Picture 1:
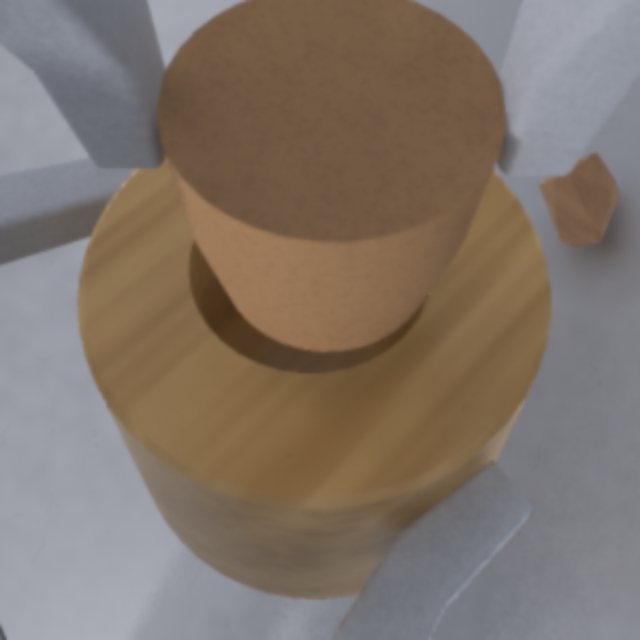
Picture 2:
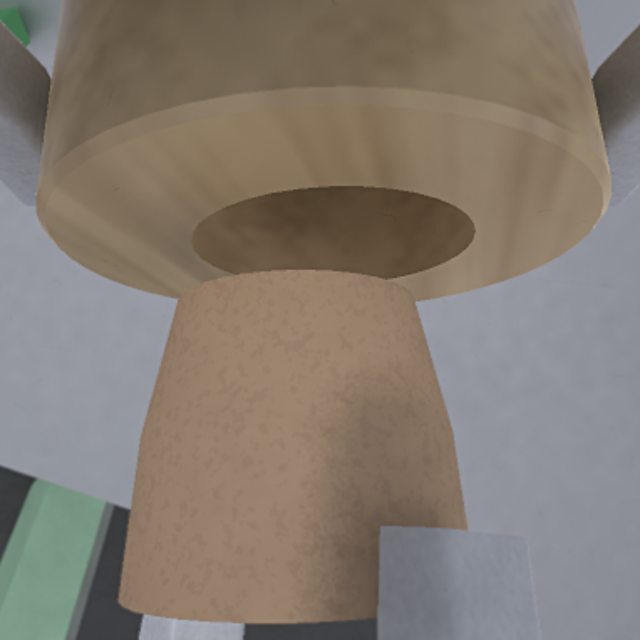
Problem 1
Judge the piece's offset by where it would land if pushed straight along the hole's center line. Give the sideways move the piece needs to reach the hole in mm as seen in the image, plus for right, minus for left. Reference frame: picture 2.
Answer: +4.4 mm

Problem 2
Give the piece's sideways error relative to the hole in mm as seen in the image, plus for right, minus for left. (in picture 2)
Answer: -4.4 mm
